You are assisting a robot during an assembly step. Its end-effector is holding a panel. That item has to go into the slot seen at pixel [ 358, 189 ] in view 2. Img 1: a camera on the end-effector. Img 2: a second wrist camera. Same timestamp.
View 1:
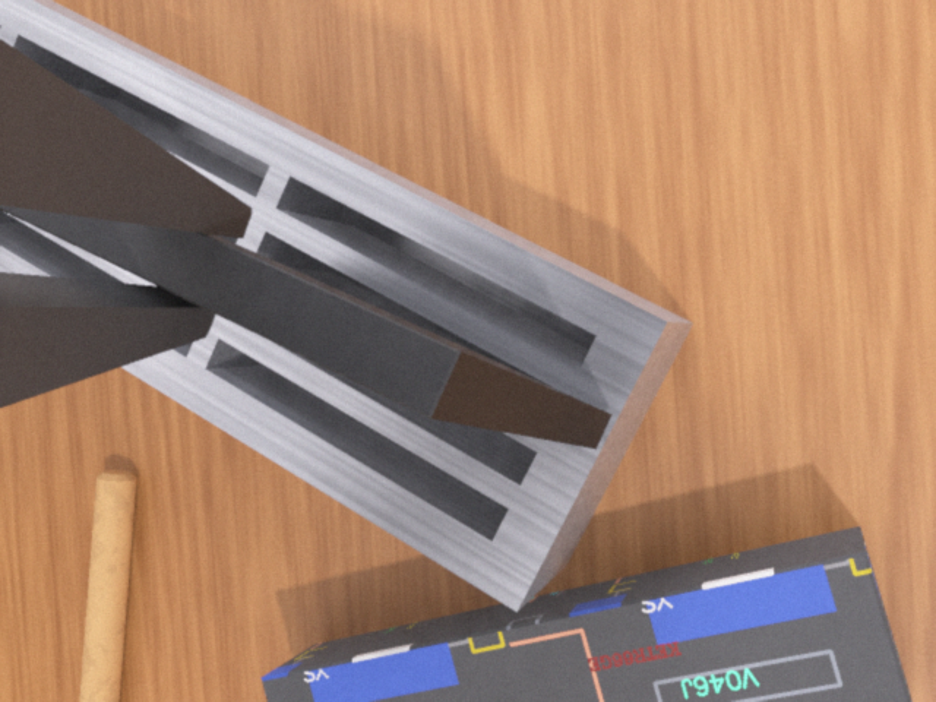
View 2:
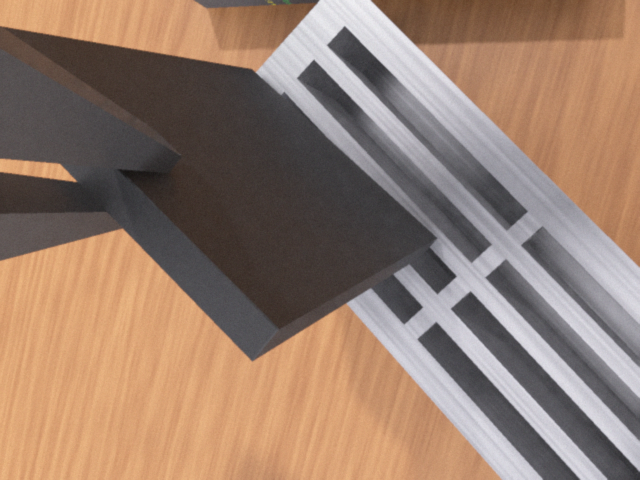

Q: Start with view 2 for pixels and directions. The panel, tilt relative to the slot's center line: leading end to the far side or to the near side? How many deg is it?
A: 3° to the near side
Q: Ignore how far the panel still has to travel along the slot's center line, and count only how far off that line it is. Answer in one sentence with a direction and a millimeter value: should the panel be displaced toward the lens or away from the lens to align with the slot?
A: It should be displaced 7.3 mm toward the lens.
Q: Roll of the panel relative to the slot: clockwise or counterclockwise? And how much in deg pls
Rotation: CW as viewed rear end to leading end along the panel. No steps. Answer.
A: 4° counterclockwise
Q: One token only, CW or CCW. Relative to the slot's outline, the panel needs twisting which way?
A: CW
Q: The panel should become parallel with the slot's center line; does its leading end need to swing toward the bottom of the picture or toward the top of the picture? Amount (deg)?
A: 8° down
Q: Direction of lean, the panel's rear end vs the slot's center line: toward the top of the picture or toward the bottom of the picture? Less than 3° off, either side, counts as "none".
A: Down
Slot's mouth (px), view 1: (401, 325)
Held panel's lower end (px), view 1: (437, 354)
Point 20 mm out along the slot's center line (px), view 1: (353, 324)
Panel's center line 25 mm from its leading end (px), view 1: (385, 335)
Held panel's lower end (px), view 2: (334, 160)
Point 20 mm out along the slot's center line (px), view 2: (334, 185)
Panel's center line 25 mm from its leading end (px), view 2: (291, 164)
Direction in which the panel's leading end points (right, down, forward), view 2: [0.39, -0.15, 0.91]
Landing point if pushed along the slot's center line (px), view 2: (337, 161)
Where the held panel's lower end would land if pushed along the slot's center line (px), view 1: (441, 354)
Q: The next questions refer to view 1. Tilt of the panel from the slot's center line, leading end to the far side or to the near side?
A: Far side
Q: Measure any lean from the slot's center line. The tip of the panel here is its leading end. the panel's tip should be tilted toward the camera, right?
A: yes
